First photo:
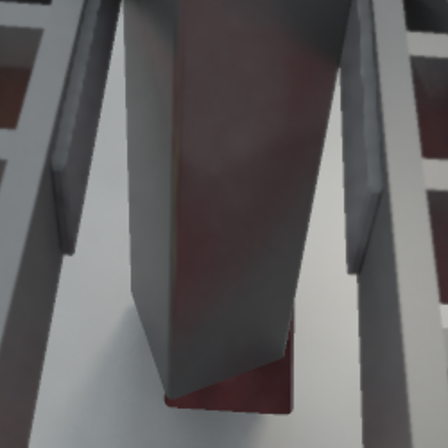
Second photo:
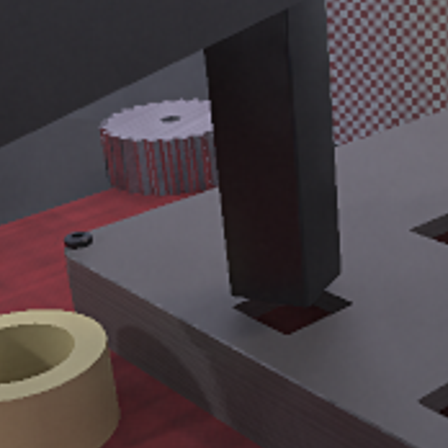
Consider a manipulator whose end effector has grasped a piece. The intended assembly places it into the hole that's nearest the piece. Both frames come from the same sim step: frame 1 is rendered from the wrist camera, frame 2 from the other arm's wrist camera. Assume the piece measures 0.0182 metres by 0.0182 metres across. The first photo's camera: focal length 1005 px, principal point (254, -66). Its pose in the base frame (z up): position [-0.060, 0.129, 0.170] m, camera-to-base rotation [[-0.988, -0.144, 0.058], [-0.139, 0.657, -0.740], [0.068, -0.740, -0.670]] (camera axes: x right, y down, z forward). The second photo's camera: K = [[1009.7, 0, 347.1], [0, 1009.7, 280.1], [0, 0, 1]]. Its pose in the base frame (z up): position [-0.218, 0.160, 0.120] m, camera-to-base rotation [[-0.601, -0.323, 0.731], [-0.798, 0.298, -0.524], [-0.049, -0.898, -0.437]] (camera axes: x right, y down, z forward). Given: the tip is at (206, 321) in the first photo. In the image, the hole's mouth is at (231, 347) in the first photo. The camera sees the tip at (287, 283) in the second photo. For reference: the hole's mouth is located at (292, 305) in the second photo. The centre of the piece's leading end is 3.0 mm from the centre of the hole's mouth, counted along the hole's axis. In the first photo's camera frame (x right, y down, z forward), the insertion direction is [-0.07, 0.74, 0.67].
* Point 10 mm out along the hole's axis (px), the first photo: (235, 315)
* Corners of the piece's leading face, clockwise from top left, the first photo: (129, 287), (240, 250), (286, 356), (167, 401)
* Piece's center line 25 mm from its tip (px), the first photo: (213, 230)
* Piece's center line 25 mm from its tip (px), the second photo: (277, 172)
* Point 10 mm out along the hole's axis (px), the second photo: (288, 262)
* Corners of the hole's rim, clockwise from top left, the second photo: (230, 307), (297, 278), (354, 303), (286, 335)
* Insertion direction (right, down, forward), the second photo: [0.05, 0.90, 0.44]
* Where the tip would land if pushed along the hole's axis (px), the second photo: (288, 295)
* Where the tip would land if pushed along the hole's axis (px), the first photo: (205, 331)

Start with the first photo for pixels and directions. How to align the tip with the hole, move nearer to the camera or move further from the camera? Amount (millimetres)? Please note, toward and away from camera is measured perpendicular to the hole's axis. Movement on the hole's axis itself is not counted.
2 mm nearer

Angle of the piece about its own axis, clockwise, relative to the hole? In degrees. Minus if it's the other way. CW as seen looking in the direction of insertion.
-24

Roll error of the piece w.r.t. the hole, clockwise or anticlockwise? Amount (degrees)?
24° anticlockwise

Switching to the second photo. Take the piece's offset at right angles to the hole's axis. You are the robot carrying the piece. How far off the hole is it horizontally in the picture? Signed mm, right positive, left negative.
-1 mm
